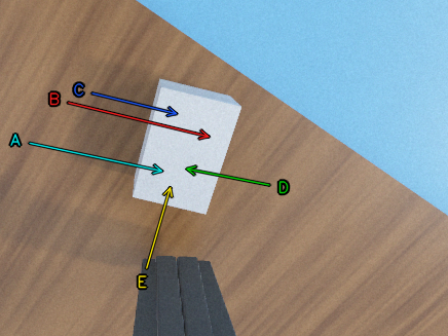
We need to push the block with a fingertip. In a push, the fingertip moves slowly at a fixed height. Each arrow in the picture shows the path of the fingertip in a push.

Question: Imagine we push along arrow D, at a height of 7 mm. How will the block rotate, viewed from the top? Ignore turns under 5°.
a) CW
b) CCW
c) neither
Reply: a
